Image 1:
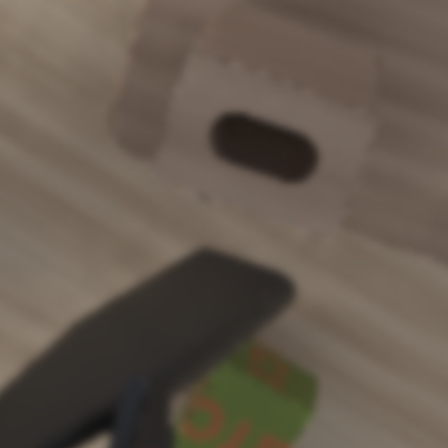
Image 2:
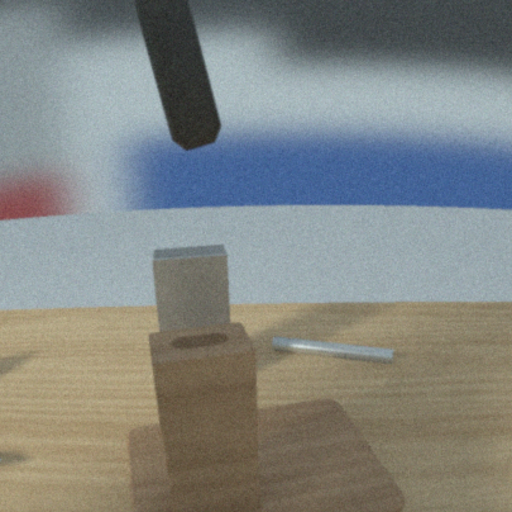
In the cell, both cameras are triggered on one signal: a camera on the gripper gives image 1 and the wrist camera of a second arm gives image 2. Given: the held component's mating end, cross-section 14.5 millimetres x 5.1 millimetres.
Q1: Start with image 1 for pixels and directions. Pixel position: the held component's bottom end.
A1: (250, 272)

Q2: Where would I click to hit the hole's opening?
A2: (264, 147)

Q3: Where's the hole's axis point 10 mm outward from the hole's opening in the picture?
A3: (259, 161)

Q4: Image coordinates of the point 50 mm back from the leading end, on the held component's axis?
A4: (108, 372)

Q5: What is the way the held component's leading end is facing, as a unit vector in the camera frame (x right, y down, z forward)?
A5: [0.16, -0.21, 0.96]

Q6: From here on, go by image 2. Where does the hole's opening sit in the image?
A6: (199, 340)

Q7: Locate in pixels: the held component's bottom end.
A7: (200, 146)

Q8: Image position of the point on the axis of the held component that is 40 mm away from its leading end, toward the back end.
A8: (163, 10)

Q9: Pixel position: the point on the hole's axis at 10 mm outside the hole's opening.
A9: (197, 311)

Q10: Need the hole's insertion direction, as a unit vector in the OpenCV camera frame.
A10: [0.02, 0.91, 0.42]

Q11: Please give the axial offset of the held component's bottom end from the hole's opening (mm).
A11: 60.4 mm

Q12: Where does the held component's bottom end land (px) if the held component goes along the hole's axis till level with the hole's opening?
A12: (211, 342)

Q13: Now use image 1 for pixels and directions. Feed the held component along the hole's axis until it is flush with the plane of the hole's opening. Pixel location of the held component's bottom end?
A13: (279, 169)

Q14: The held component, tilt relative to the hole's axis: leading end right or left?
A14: Right

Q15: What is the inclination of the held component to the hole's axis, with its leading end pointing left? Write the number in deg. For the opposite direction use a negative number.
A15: -12

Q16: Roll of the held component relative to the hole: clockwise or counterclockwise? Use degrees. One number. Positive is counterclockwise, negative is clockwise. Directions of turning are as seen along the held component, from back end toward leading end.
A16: +3

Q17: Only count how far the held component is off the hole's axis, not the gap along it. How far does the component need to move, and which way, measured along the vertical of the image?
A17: 3.6 mm toward the top

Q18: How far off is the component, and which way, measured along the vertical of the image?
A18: 3.6 mm toward the bottom

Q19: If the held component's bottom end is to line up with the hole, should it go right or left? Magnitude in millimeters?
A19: Left, 2.3 mm

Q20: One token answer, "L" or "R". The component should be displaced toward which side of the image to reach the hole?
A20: L

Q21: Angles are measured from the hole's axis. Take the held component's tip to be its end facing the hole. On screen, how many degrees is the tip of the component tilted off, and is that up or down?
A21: 4°, down
